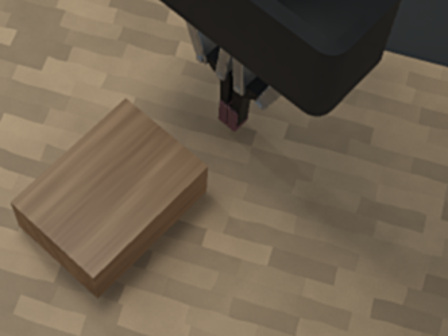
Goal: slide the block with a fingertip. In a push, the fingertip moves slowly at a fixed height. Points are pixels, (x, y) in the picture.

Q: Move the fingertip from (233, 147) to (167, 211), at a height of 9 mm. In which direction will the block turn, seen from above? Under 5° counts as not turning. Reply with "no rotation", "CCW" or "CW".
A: CW
